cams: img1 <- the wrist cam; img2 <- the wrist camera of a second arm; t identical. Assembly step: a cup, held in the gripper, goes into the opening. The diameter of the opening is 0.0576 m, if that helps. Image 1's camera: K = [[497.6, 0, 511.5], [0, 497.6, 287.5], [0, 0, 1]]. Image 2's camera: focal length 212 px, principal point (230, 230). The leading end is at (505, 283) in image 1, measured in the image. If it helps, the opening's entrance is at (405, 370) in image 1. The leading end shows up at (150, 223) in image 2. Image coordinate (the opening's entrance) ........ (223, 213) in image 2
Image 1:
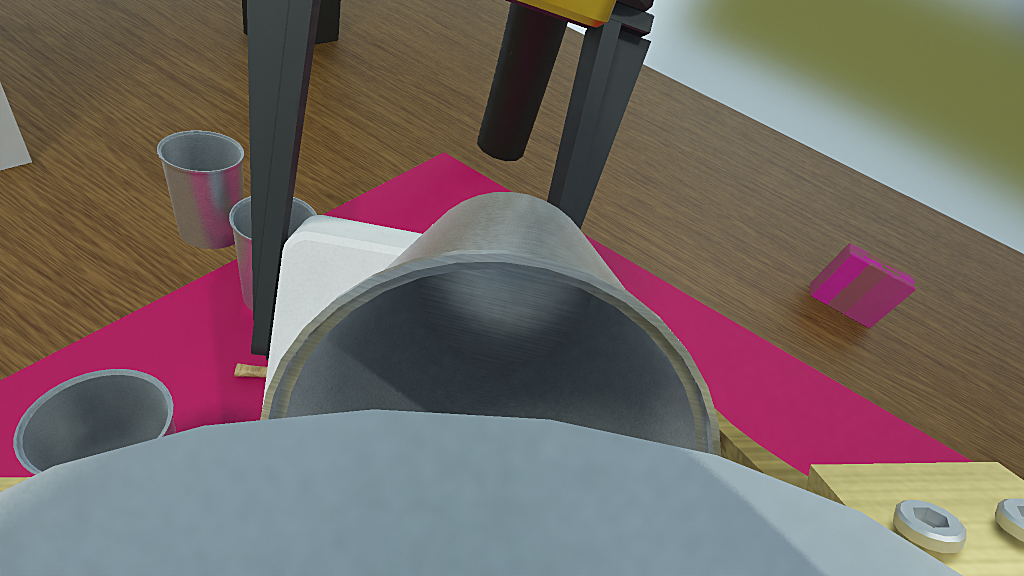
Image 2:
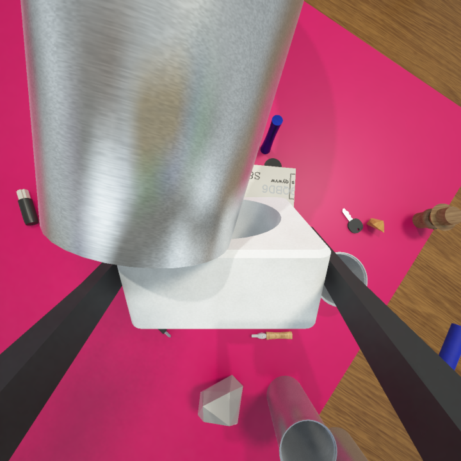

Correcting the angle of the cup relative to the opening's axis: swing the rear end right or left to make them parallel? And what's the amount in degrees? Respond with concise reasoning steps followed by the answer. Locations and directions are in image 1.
Leading end at (505, 283)
50 mm back along its center line: (498, 356)
If it were straight, that would be at (561, 348)
The difference has a component of 61.0 px left
At about 4.8 px/mm, that's 61.0 / 4.8 = 12.7 mm
Its rear end leans asin(12.7 / 50) = 15° that way, so its leading end points right
Answer: right, 15°
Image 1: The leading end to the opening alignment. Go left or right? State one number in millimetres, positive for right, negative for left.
-38.4
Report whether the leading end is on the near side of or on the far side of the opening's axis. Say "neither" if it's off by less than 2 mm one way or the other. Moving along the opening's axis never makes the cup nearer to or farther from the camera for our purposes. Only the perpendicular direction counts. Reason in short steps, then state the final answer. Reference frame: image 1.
Image 1: leading end at (505, 283), opening at (405, 370)
Image 2: leading end at (150, 223), opening at (223, 213)
Let g be the gap along the axis, d the offset away from image 1's camera, and s the offset to the right in image 1
s ≈ 38.4 mm
In image 1 it looks -21.7 mm out along the axis: 0.43 g + 0.87 d - 0.24 s = -21.7
In image 2 it looks -3.0 mm out along the axis: 0.94 g + 0.29 d - 0.17 s = -3.0
Solving: g = 9.7 mm, d = -19.1 mm
Answer: near side
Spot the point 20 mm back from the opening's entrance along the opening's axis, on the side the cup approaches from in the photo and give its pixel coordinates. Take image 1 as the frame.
(408, 401)
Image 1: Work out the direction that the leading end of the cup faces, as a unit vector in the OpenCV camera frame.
[0.01, -0.31, 0.95]
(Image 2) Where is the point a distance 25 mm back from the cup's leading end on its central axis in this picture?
(160, 145)
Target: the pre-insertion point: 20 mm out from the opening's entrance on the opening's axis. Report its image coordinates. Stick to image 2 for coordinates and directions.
(222, 173)
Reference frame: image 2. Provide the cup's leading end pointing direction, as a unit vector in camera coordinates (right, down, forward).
[-0.25, 0.92, 0.32]
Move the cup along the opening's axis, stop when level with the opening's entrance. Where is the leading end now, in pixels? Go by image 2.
(154, 248)
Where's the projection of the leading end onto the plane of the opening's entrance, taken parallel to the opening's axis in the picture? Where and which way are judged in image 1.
(498, 275)
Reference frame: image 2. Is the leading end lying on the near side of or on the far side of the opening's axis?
near side
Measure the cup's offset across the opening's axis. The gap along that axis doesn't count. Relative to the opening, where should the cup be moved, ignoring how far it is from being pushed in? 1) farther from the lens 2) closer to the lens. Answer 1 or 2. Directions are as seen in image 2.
1
